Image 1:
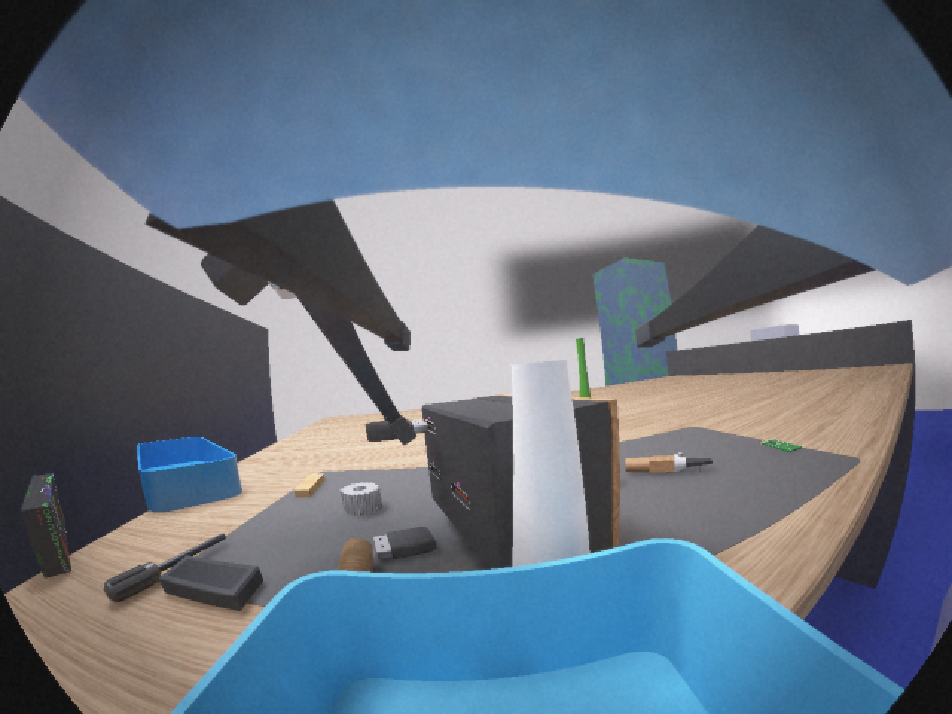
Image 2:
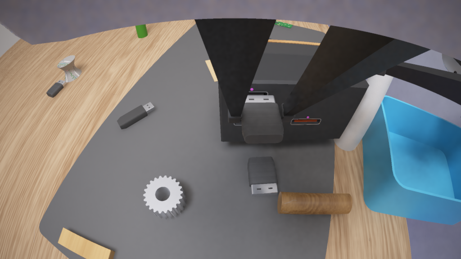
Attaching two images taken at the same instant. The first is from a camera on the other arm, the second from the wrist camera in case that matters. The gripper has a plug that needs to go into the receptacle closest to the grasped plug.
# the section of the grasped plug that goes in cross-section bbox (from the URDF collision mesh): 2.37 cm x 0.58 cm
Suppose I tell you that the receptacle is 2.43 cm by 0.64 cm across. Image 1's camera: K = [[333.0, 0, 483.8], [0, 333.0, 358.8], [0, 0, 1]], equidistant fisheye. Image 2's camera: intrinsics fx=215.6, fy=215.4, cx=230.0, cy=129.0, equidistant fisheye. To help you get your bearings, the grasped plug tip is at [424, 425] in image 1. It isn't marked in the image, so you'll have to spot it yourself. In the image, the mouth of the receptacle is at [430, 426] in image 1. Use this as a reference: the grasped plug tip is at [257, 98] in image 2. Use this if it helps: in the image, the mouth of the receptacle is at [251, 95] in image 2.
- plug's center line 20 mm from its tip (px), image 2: [261, 118]
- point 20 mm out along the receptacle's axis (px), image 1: [400, 430]
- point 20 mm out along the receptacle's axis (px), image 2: [253, 114]
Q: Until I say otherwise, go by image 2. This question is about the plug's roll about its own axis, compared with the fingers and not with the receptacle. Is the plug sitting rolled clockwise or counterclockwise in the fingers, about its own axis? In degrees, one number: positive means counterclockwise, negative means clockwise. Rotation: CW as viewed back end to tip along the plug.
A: 0.0
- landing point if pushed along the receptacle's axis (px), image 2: [257, 93]
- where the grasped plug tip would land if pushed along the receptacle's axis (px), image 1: [431, 424]
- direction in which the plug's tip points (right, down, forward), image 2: [-0.02, -0.78, 0.63]
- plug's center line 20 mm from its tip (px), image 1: [393, 429]
